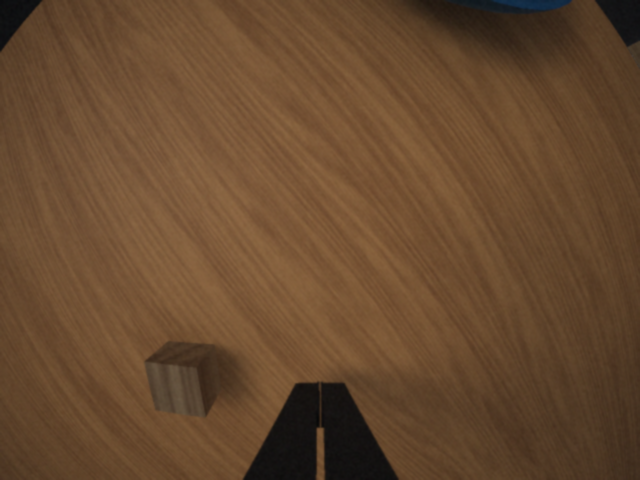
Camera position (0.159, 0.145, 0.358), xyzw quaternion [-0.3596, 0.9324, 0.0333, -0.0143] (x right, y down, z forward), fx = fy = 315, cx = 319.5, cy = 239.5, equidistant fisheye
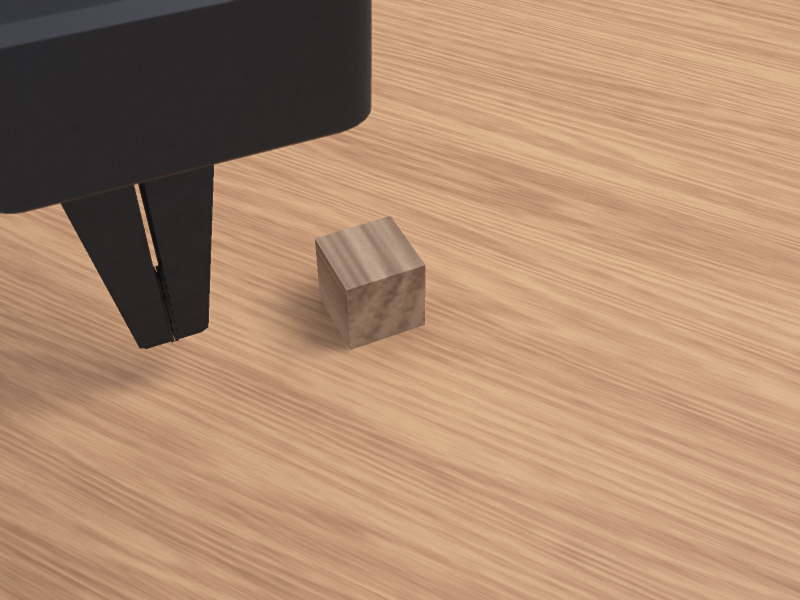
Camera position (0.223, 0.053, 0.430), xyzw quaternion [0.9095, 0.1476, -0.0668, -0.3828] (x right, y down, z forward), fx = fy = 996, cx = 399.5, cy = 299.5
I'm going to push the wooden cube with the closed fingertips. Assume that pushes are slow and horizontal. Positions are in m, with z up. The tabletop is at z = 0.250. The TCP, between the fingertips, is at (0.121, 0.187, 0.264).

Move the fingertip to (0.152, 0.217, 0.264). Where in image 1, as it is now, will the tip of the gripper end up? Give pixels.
(198, 384)

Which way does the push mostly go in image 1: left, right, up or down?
left

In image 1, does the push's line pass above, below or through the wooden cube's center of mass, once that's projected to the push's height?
Through it

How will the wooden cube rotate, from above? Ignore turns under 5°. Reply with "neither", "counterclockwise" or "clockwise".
neither
